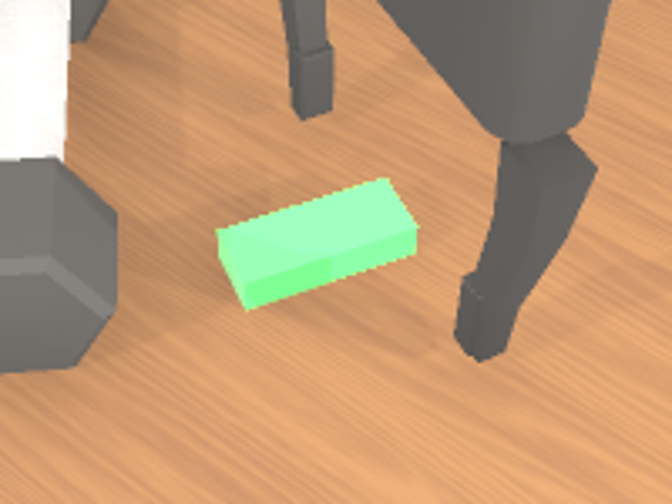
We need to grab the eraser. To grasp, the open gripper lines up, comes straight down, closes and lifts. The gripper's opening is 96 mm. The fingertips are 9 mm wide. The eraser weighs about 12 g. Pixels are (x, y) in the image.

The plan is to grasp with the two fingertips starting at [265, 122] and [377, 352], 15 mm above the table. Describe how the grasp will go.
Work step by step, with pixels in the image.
Way in: clear.
Between the pads: nothing. They close 3 mm short of it.
Answer: The fingers miss it, and close on air.
